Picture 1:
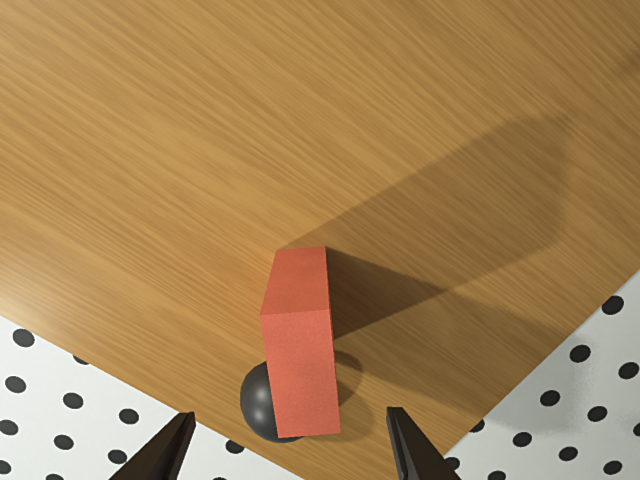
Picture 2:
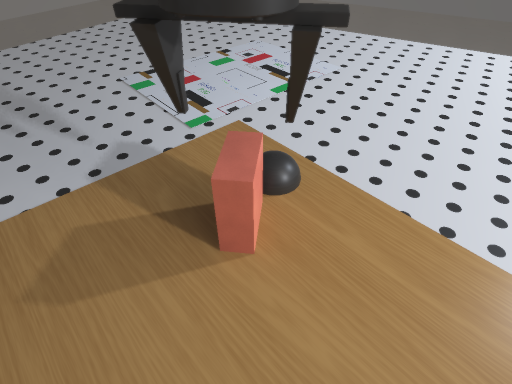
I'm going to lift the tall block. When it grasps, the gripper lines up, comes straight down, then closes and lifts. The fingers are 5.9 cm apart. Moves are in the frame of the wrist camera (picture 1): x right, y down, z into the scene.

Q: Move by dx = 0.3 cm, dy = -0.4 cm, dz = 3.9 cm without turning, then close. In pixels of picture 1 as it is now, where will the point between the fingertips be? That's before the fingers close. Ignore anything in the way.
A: [305, 365]

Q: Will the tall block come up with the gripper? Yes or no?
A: Yes

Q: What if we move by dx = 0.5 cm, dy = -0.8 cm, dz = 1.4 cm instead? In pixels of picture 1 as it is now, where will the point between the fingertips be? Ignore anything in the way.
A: [309, 373]

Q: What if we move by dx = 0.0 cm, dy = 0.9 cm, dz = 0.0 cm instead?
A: [290, 443]
